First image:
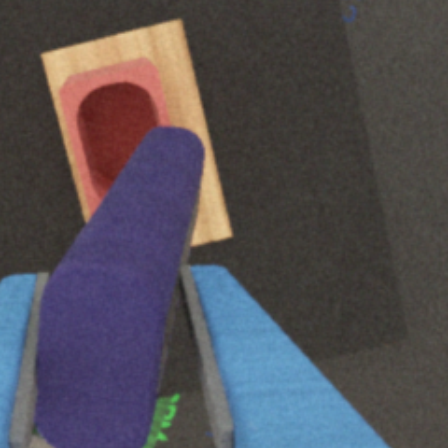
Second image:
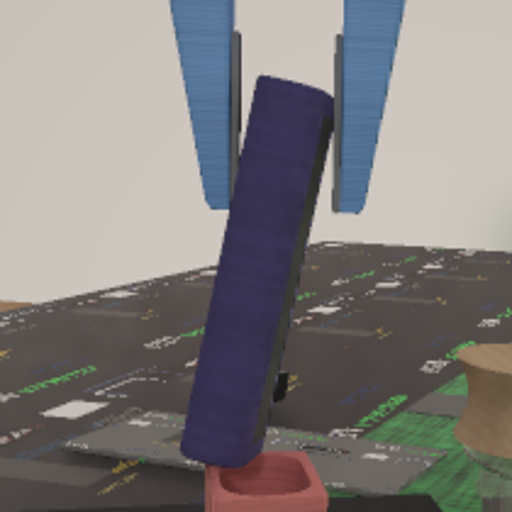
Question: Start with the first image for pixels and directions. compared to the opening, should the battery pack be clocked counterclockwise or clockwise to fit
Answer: counterclockwise
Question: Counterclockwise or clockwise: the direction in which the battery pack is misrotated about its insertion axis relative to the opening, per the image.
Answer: clockwise
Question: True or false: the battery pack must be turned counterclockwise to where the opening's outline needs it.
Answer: True
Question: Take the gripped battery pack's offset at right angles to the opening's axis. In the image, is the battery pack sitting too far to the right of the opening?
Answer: Yes
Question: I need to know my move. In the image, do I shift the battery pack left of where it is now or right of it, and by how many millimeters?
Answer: Left of it, 11.4 mm
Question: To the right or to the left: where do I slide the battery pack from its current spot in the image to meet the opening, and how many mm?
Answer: To the left, 11.4 mm
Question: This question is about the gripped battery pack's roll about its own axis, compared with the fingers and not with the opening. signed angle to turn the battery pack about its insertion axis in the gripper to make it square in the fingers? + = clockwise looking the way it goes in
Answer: -8°
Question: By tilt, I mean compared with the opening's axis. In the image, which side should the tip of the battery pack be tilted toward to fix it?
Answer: Left
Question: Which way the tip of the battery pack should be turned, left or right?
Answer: It should be turned to the left.
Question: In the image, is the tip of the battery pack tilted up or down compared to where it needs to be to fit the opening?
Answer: up
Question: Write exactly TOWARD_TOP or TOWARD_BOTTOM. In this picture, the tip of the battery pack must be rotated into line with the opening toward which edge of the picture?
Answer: TOWARD_BOTTOM
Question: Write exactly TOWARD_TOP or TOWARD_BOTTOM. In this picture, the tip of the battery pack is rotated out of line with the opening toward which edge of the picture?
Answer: TOWARD_TOP
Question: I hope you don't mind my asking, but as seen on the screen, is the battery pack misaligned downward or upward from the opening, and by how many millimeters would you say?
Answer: Downward, 8.3 mm
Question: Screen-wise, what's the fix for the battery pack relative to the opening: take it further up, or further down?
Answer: Take it further up on the screen.
